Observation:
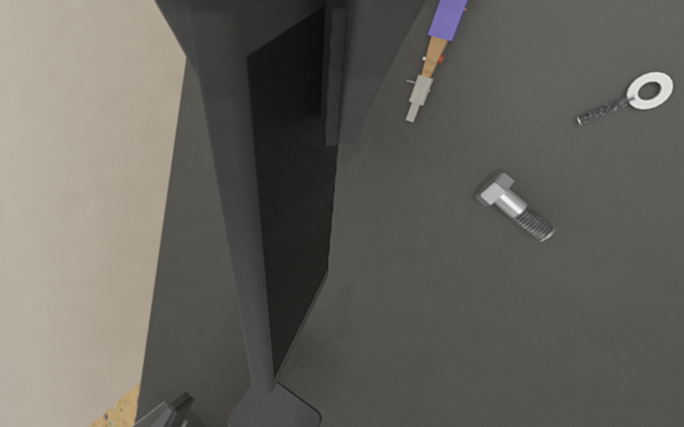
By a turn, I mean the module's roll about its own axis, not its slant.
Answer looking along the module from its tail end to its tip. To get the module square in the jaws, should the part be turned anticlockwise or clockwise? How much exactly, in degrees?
23° anticlockwise
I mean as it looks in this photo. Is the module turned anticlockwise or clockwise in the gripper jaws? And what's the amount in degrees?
23° clockwise
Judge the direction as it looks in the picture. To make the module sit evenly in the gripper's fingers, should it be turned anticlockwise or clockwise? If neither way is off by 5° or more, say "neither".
Anticlockwise
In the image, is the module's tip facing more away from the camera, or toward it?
Away
